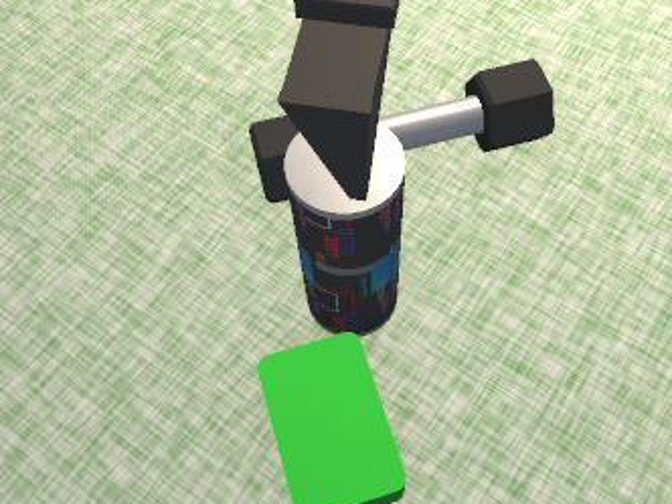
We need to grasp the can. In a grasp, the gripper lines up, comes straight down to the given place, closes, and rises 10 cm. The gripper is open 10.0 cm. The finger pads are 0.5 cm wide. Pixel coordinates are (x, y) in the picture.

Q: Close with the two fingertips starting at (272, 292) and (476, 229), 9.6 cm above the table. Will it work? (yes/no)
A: no
